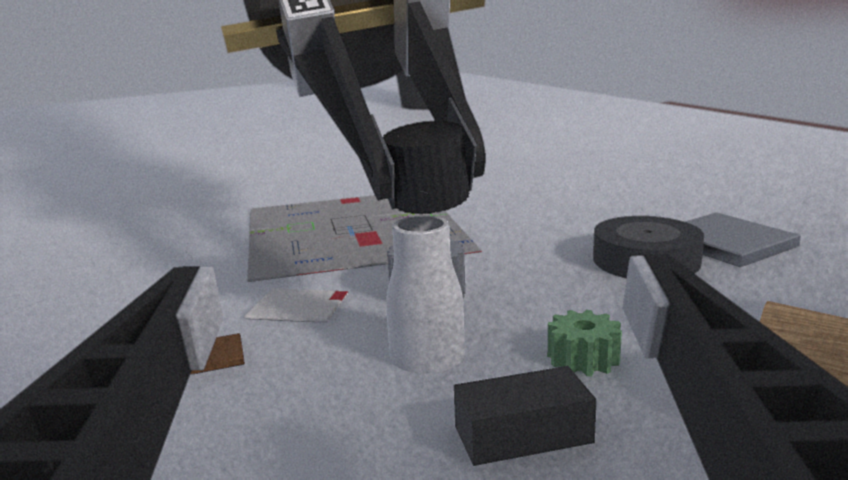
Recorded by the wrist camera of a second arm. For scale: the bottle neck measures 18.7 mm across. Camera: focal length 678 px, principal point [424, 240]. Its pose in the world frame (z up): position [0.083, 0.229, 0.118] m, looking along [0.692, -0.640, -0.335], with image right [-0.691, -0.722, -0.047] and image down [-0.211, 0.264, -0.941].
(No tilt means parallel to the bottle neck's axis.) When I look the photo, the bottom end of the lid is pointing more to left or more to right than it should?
right

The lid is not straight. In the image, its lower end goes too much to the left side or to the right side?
right

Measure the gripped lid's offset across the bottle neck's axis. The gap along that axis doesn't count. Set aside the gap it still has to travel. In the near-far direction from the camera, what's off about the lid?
It's too far from the camera.

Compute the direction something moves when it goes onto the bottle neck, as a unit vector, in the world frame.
[0.00, 0.00, -1.00]

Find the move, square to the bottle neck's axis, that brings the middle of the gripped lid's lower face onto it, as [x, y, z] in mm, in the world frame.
[-1.4, 6.5, 0.0]

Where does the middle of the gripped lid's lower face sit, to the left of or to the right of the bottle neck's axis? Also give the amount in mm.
4 mm right

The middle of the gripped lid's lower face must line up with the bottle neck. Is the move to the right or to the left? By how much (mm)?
4 mm left

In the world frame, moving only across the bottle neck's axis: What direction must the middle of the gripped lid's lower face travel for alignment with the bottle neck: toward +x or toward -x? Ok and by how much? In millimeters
1 mm -x

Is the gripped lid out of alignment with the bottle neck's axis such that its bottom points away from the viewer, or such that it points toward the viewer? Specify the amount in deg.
7 degrees away

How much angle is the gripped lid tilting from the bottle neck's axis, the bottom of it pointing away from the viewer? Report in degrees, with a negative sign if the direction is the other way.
7
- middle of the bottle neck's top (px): [420, 223]
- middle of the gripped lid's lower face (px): [430, 197]
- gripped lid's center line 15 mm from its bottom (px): [425, 155]
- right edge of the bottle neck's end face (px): [449, 222]
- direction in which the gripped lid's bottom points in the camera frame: [0.13, 0.89, 0.44]
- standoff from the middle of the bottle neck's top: 7 mm
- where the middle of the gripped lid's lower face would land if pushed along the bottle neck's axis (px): [431, 218]
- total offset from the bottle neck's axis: 7 mm
